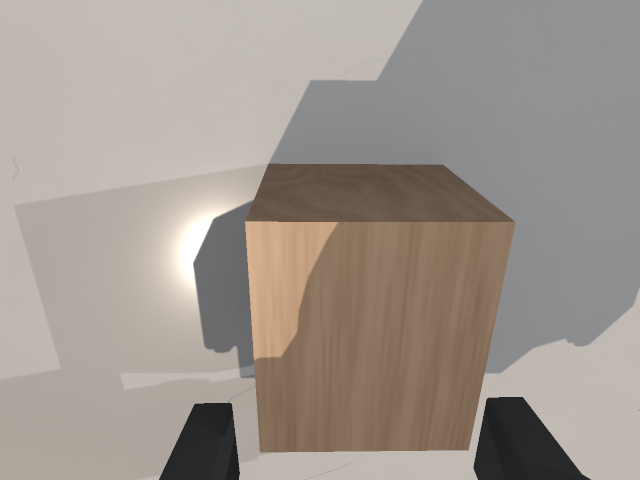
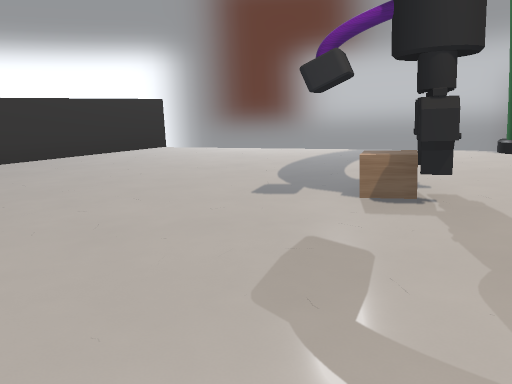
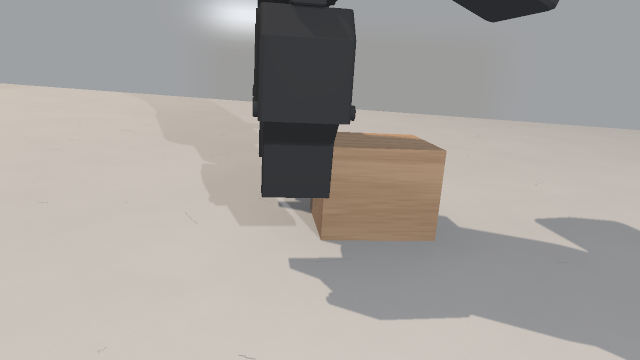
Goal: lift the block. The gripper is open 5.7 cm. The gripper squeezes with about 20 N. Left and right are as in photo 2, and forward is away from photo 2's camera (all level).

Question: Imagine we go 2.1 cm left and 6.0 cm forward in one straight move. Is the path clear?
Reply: No
